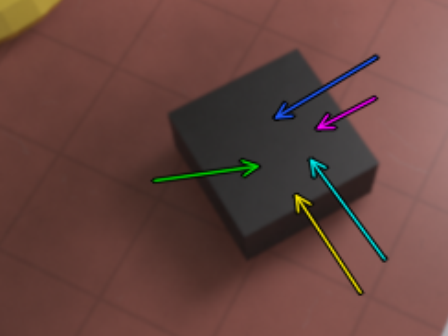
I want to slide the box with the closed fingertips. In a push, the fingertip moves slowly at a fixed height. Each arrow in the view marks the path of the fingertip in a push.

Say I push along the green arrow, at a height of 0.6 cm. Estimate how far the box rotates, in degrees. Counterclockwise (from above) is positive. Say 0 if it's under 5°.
0
